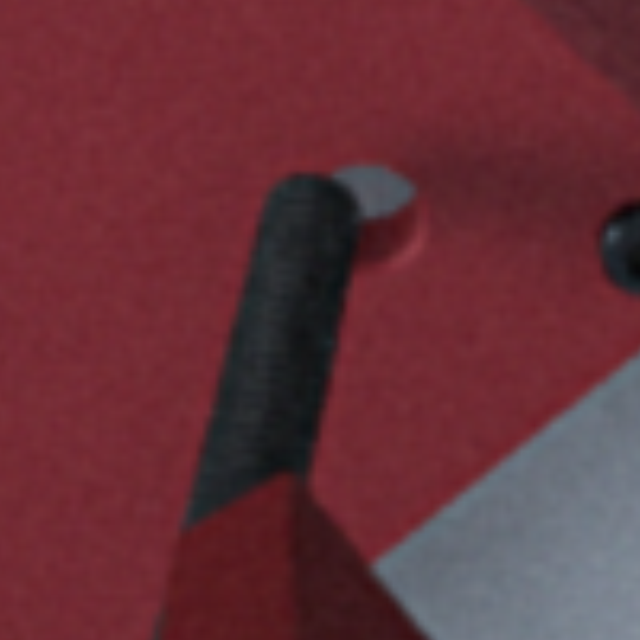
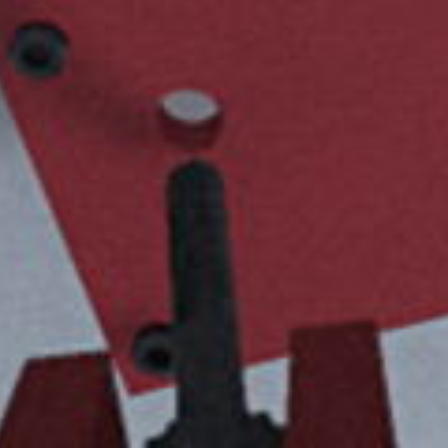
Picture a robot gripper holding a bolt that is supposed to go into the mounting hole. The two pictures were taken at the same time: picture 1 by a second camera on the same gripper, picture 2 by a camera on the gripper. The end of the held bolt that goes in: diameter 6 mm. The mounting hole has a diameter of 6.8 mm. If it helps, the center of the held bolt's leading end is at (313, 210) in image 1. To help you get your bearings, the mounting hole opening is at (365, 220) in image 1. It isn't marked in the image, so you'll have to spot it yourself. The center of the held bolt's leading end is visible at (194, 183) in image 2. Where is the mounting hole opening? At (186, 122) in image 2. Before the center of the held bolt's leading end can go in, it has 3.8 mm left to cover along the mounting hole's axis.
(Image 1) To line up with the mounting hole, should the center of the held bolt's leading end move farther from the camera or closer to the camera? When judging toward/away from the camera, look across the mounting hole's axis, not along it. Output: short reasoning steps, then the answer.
Image 1: tip at (313, 210), mounting hole at (365, 220)
Image 2: tip at (194, 183), mounting hole at (186, 122)
Let g be the gap along the axis, d the offset away from image 1's camera, and s the offset to the right in image 1
s ≈ -3.0 mm
In image 1 it looks -0.4 mm out along the axis: 0.58 g + 0.81 d + 0.01 s = -0.4
In image 2 it looks 5.5 mm out along the axis: 0.59 g - 0.77 d - 0.27 s = 5.5
Solving: g = 3.8 mm, d = -3.2 mm
Final answer: farther
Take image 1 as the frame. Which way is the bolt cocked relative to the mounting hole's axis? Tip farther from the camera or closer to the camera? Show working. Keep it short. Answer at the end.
Tip at (313, 210)
10 mm back along its center line: (284, 338)
If it were straight, that would be at (306, 325)
The difference has a component of 16.3 px farther from the camera
At about 15.85 px/mm, that's 16.3 / 15.85 = 1.0 mm
Its tail end leans asin(1.0 / 10) = 6° that way, so its tip points closer to the camera
Final answer: closer
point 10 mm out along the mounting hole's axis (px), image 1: (361, 331)
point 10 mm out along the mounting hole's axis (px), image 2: (175, 187)
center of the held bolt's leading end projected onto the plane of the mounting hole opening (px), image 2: (198, 159)
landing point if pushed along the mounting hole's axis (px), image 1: (316, 170)
